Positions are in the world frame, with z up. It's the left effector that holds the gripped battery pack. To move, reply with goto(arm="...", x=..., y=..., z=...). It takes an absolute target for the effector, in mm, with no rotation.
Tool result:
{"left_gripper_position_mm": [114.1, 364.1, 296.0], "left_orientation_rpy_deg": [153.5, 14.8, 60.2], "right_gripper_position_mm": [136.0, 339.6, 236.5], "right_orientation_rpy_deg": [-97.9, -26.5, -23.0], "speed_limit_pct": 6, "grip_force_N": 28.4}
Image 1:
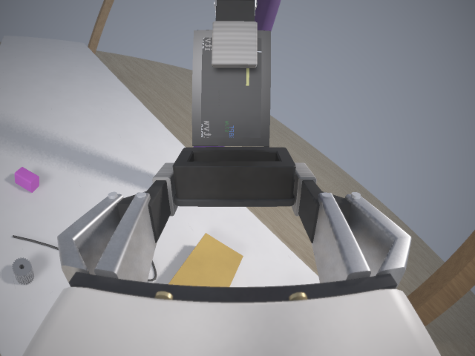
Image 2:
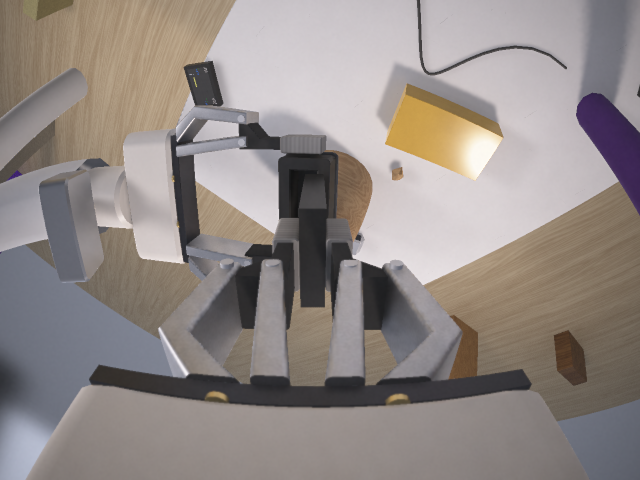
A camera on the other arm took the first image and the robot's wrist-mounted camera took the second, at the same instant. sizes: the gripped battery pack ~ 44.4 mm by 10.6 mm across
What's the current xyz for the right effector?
[136.0, 339.6, 236.5]
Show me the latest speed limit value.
6%
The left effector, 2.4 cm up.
goto(arm="left", x=114.1, y=364.1, z=320.0)
